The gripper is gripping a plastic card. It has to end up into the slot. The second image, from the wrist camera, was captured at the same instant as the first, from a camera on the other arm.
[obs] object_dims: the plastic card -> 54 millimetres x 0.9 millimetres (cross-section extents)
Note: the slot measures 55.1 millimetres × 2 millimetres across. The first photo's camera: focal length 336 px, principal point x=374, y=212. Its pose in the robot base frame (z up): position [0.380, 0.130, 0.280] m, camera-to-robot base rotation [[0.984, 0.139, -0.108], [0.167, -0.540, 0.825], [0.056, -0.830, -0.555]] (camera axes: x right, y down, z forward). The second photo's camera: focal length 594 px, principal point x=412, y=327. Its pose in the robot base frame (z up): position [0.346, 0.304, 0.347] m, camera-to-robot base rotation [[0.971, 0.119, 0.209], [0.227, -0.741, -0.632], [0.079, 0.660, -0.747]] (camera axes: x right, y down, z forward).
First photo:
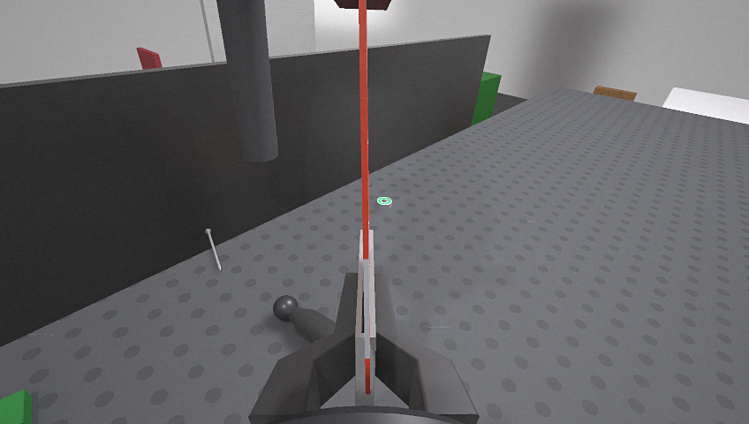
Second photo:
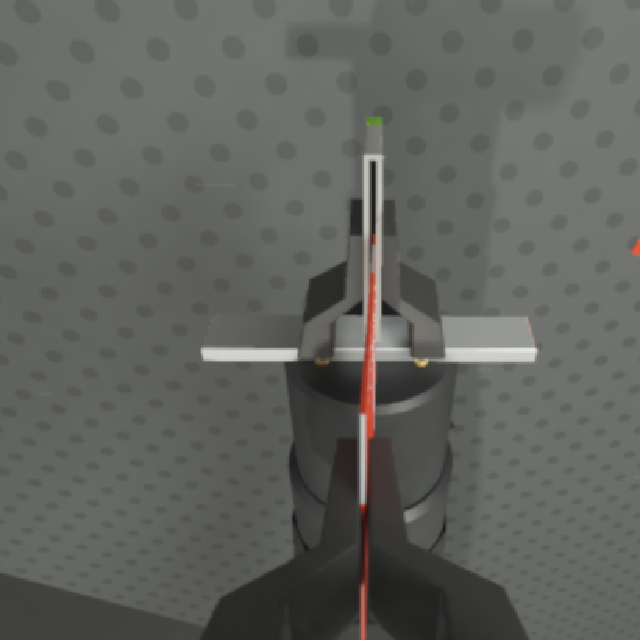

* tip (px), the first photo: x=368, y=307
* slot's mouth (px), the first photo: x=366, y=270
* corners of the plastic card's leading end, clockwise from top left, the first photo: x=366, y=260, x=369, y=260, x=370, y=389, x=365, y=389
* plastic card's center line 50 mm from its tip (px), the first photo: x=365, y=108
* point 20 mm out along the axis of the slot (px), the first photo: x=366, y=212
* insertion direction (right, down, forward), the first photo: [-0.02, 0.92, 0.40]
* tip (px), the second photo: x=374, y=319
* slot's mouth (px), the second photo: x=372, y=256
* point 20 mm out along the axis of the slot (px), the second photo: x=372, y=287
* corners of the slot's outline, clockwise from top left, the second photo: x=369, y=161, x=377, y=161, x=375, y=336, x=368, y=336
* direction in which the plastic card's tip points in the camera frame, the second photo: [-0.03, -0.46, 0.89]
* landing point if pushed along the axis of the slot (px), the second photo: x=374, y=316
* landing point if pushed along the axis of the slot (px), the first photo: x=368, y=312
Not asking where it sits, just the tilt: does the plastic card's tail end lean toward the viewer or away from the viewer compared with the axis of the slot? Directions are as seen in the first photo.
away
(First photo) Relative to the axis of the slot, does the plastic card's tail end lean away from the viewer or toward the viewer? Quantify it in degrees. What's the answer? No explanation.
away, 3 deg
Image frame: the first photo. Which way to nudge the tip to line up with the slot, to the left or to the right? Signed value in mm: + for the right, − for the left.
-0.6
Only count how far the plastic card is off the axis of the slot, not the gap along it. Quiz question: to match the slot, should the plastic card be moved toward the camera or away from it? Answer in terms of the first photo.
Away from it
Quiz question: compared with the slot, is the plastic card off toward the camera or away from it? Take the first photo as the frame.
Toward it
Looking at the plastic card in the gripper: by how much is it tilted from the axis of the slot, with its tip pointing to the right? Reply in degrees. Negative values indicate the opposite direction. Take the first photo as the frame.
1
